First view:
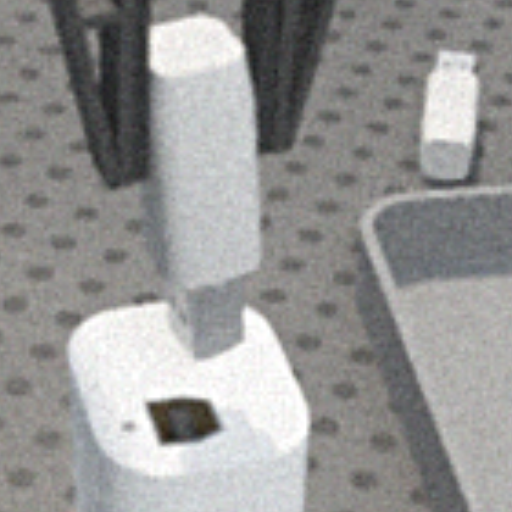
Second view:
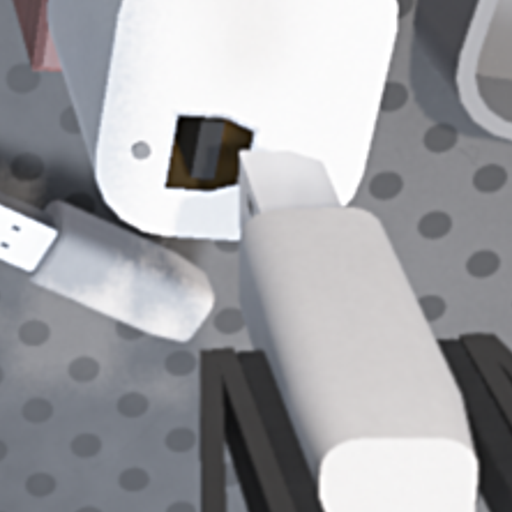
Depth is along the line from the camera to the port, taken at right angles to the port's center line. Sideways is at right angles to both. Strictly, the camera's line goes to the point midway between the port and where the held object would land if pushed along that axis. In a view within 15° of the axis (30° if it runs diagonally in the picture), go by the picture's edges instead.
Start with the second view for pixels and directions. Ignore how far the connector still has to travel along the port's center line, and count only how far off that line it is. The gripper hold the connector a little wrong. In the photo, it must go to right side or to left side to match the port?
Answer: Left side
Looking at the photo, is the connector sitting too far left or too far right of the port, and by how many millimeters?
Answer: Too far right, 5 mm
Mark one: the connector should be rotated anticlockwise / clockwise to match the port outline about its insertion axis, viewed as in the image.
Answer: clockwise
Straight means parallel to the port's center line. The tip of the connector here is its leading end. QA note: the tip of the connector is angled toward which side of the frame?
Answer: Right
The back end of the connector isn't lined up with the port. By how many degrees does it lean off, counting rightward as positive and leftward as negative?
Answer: -4°
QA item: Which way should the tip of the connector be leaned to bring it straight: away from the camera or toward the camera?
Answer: The tip should be leaned 2° toward the camera.
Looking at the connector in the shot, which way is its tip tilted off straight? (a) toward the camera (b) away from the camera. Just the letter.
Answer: b
